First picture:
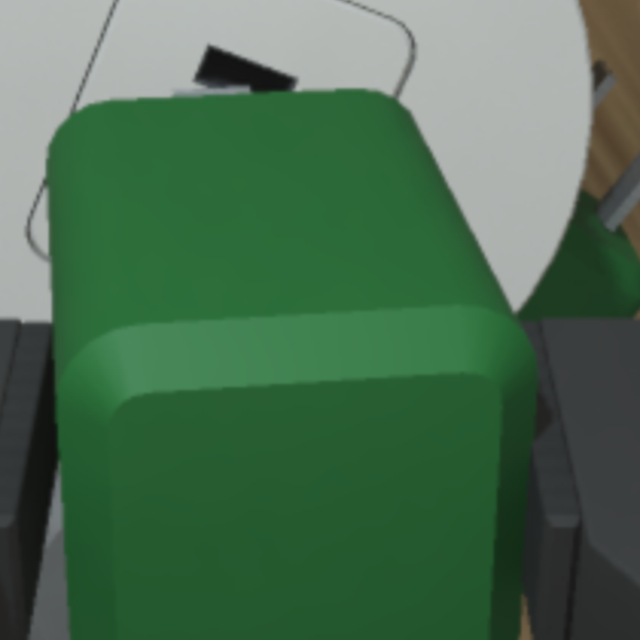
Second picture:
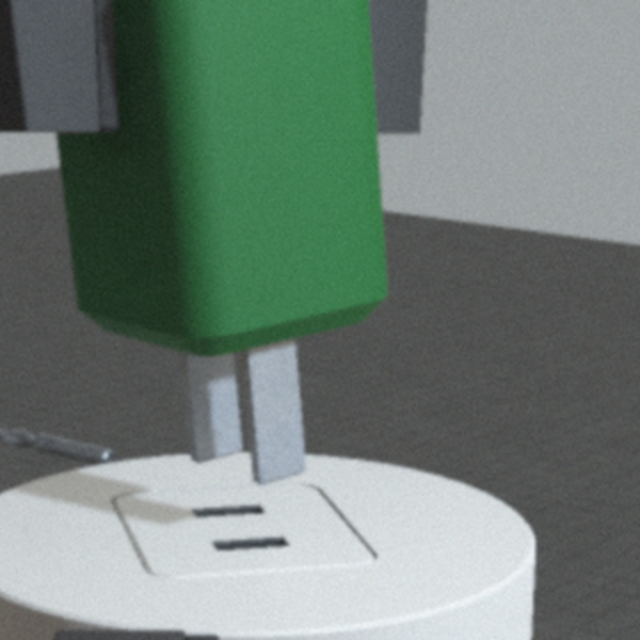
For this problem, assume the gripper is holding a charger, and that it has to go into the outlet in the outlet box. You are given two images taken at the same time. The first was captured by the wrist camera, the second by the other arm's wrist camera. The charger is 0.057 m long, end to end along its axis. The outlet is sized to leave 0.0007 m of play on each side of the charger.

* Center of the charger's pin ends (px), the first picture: [211, 165]
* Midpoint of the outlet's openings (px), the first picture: [218, 144]
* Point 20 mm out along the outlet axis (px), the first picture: [223, 233]
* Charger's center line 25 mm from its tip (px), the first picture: [245, 301]
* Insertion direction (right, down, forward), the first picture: [-0.05, -0.39, 0.92]
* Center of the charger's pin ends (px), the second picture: [247, 467]
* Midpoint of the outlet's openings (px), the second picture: [239, 527]
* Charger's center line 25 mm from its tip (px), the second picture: [227, 253]
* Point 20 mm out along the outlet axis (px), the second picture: [238, 359]
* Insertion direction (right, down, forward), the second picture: [-0.03, 0.95, 0.32]
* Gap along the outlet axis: 7.2 mm
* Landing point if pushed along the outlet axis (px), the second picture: [247, 527]
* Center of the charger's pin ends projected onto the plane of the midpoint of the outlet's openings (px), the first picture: [210, 136]

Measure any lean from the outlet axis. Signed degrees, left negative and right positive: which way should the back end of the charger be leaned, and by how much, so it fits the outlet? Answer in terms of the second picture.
+5°

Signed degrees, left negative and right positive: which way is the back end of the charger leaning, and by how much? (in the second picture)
-5°

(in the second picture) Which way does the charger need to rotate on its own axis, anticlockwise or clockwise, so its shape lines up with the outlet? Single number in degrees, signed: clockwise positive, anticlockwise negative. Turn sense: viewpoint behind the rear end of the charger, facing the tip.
23

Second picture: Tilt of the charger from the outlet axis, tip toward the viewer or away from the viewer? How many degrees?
1 degree away
